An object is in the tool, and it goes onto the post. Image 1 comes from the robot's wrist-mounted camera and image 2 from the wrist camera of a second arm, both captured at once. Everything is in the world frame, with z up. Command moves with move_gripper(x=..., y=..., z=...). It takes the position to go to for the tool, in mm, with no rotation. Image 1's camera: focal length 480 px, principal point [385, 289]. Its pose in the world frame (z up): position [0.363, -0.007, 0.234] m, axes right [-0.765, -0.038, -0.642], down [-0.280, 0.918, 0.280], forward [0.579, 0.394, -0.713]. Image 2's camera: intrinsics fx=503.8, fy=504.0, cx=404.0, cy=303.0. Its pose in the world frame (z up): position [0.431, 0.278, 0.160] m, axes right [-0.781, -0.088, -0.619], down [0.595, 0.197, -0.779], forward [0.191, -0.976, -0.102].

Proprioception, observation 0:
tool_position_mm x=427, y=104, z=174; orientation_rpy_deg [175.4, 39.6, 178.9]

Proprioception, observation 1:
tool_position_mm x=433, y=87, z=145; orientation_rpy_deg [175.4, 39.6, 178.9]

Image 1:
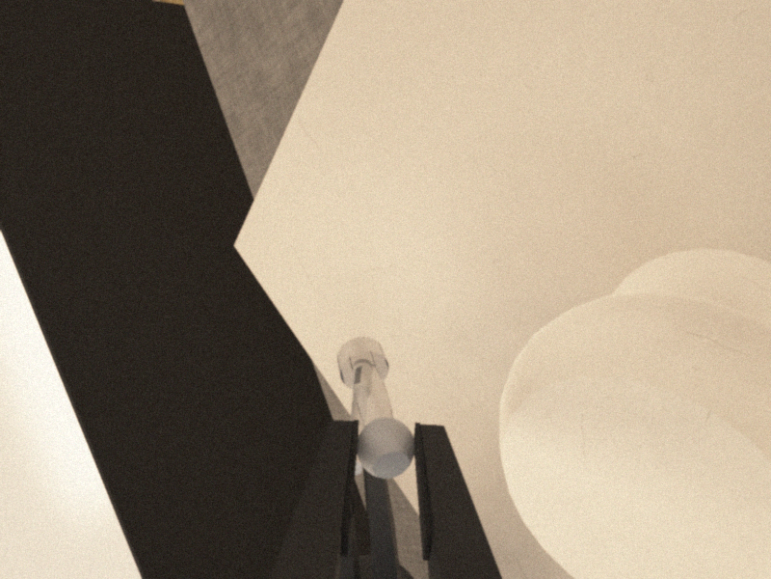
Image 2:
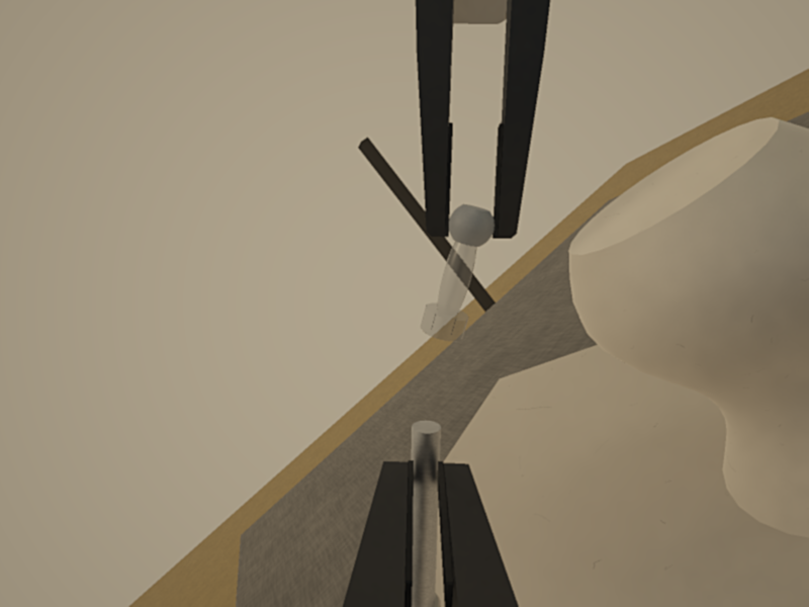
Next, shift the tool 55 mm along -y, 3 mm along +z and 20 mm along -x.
move_gripper(x=413, y=32, z=148)

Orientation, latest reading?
[175.4, 39.6, 178.9]

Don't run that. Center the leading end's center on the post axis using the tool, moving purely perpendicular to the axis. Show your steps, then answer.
Now at x=433, y=87, z=145
Move by x=2, y=63, z=2
x: 433 + 2 = 435
y: 87 + 63 = 150
z: 145 + 2 = 147
Answer: move_gripper(x=435, y=150, z=147)
